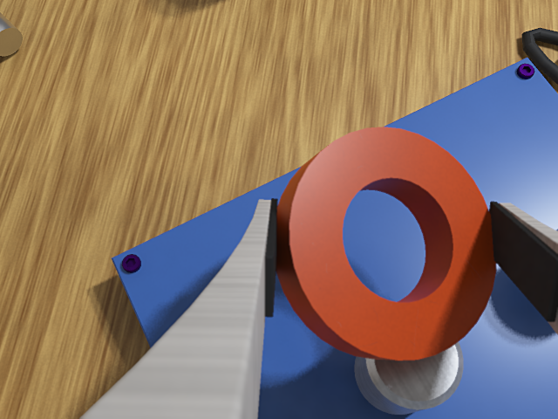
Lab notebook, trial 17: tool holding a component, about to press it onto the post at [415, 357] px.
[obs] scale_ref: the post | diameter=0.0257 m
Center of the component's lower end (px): (375, 246)
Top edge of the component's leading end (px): (375, 144)
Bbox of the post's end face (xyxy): [374, 315, 458, 401]
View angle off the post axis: 14°
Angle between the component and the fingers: 36°
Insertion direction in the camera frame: [0.01, 0.37, 0.93]

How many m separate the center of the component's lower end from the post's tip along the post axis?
Hard to tell from nearly end-on: probably 0.0070 to 0.0240 m. A side view would help.
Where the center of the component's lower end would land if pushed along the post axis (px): (368, 261)
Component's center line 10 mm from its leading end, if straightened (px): (380, 233)
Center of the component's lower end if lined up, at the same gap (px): (426, 350)

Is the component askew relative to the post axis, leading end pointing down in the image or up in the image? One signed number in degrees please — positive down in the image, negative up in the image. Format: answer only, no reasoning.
-8

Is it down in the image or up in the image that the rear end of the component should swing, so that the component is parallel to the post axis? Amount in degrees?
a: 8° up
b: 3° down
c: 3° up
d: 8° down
a

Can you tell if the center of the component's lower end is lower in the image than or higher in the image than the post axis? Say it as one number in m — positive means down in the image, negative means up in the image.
-0.0261
